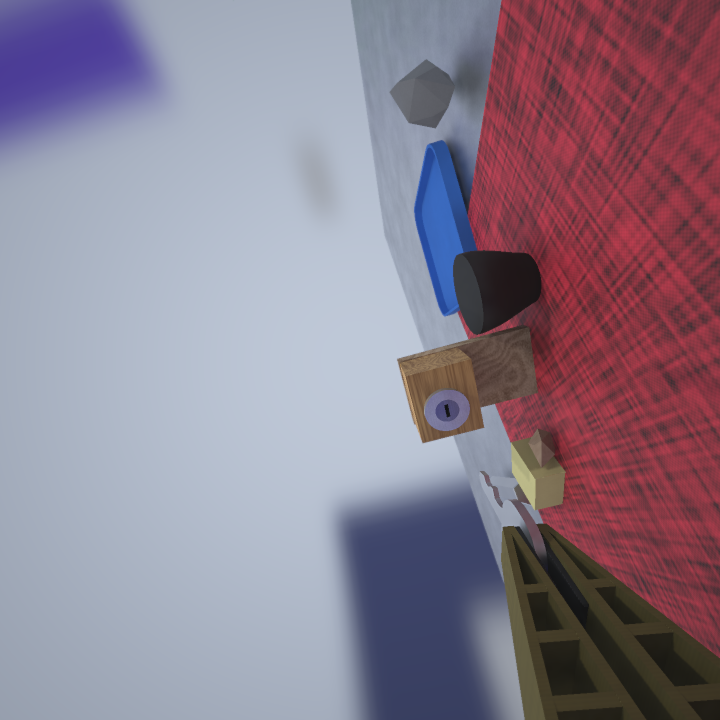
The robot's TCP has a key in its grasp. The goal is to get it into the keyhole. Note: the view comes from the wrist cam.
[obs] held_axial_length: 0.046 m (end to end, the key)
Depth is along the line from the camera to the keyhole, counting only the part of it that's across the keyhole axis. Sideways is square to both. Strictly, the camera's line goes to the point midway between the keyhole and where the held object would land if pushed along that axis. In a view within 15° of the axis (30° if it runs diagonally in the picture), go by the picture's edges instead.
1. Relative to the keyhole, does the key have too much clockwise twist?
Yes.
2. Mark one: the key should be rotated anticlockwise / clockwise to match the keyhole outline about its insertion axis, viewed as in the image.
anticlockwise
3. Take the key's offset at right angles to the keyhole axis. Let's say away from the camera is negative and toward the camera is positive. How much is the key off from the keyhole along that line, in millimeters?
+1.8 mm
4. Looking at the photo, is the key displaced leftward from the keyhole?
Yes
